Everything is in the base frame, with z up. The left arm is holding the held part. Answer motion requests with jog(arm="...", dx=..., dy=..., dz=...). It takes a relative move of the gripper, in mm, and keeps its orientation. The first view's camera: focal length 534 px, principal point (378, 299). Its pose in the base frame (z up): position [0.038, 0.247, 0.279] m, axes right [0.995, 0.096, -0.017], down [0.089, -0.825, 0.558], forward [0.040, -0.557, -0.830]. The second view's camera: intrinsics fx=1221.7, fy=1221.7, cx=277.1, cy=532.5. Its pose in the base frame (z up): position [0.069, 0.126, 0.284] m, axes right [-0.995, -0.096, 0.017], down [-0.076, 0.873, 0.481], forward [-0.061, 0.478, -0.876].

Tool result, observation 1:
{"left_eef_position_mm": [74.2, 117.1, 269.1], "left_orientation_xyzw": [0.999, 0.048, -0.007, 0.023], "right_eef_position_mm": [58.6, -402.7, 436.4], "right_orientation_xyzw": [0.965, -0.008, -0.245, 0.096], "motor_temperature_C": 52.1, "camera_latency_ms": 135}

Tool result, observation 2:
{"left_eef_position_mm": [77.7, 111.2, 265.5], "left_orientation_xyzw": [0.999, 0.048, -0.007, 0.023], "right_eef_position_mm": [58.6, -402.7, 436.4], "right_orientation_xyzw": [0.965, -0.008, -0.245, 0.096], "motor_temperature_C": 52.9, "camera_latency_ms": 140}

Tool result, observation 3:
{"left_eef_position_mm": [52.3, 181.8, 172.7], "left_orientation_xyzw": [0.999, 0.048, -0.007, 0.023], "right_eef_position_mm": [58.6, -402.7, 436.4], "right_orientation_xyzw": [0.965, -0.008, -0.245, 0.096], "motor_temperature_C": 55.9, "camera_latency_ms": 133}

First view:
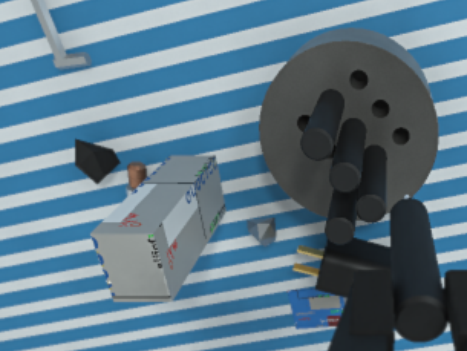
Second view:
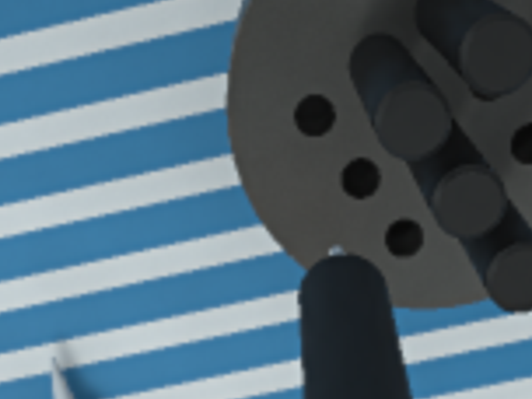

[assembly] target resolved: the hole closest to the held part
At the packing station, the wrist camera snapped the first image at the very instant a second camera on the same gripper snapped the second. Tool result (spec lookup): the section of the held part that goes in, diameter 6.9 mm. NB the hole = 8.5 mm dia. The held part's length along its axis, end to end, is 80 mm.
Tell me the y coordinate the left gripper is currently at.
181.8 mm
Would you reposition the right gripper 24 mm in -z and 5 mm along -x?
jog(arm="right", dx=-5.0, dy=0.0, dz=-24.0)
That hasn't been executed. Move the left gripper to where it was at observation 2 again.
jog(arm="left", dx=25.4, dy=-70.6, dz=92.8)
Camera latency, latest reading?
133 ms
